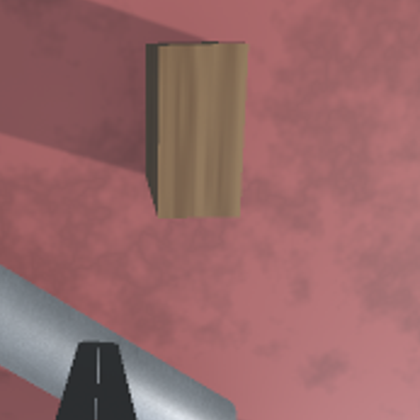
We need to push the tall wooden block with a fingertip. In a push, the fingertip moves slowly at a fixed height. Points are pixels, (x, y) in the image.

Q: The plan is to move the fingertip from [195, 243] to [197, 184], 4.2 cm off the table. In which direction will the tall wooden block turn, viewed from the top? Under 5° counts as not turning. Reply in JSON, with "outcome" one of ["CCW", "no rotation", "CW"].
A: {"outcome": "no rotation"}
